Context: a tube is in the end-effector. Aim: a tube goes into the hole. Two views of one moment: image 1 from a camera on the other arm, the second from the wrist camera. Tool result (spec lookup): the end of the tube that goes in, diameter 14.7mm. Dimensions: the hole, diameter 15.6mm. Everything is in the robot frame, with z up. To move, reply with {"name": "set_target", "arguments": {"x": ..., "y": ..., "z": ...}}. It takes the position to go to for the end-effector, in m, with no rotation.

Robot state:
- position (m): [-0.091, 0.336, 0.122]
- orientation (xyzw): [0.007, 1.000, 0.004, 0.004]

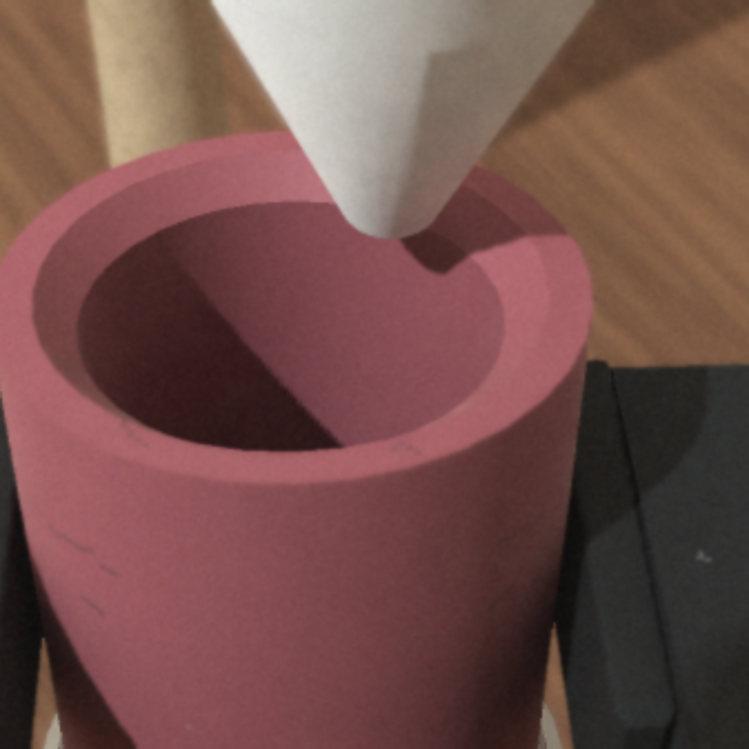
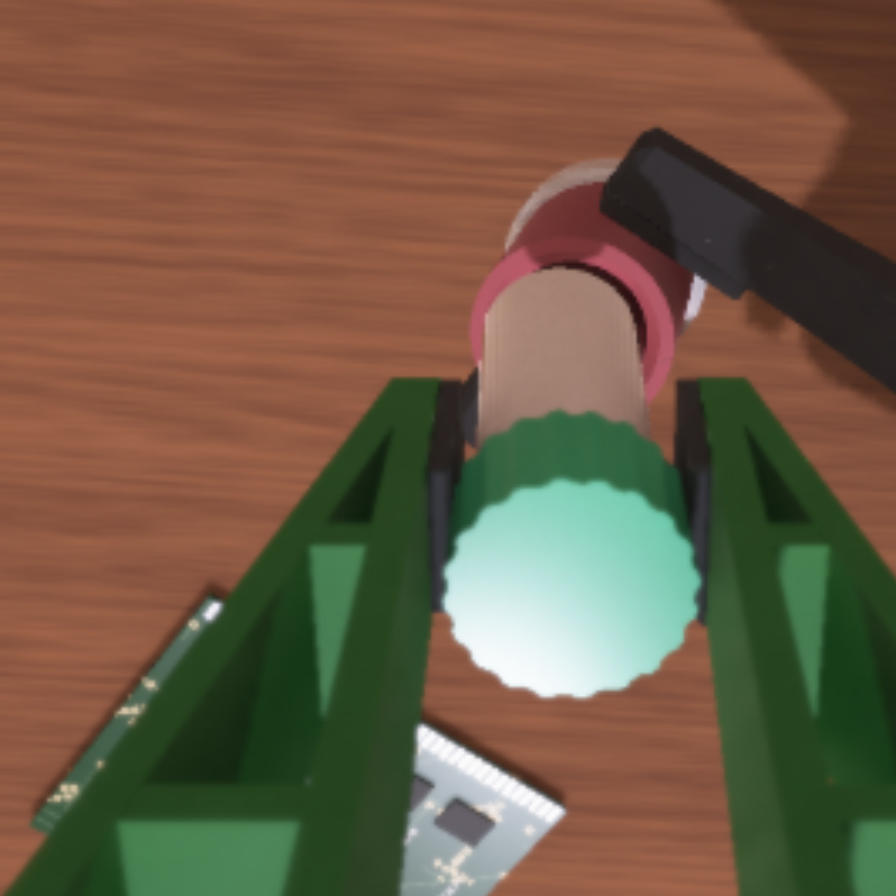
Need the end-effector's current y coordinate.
0.336 m
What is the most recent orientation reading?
[0.007, 1.000, 0.004, 0.004]
